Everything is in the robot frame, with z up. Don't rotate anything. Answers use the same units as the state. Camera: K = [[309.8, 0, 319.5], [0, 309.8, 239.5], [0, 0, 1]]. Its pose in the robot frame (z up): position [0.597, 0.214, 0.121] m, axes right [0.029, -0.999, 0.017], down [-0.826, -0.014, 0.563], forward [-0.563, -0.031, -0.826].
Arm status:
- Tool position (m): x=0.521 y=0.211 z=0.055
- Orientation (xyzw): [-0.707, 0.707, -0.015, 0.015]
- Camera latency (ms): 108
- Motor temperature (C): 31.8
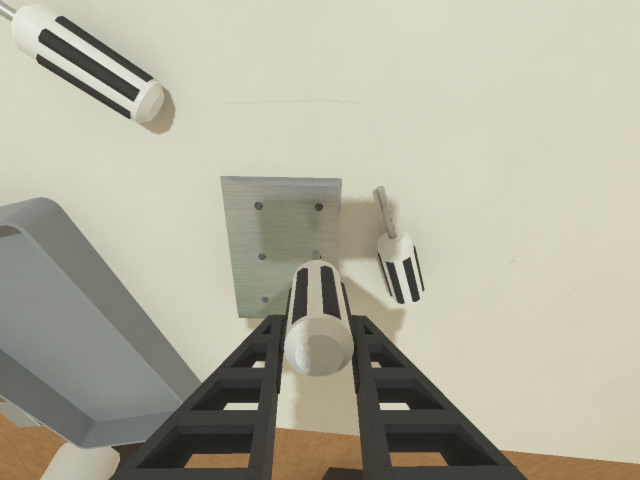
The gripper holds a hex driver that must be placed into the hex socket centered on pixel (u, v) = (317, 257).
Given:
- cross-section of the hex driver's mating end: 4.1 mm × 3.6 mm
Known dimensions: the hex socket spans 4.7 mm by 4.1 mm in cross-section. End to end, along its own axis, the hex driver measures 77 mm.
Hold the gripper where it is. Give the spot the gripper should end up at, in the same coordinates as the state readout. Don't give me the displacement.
x=0.521 y=0.211 z=0.055
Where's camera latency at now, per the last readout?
108 ms
